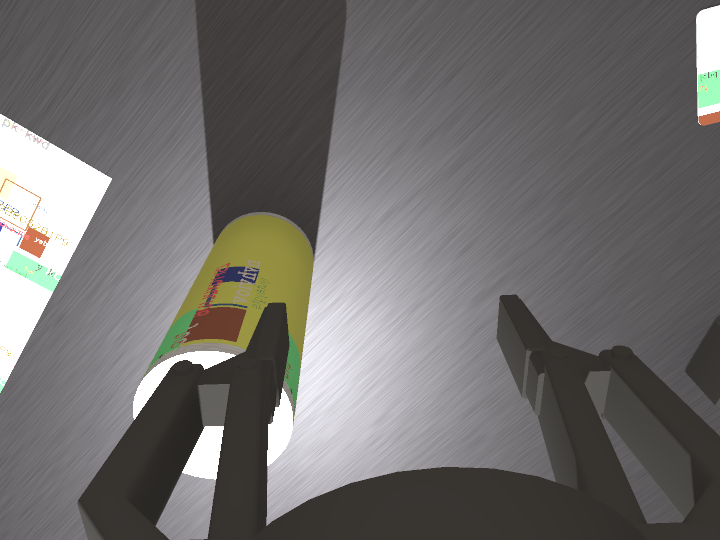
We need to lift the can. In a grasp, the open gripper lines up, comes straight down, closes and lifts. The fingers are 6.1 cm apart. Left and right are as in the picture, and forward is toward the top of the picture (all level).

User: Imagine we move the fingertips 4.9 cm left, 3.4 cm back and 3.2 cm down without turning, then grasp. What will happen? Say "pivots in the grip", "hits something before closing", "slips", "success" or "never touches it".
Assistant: hits something before closing

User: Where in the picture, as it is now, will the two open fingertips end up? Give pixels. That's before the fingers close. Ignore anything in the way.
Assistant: [163, 364] and [332, 358]
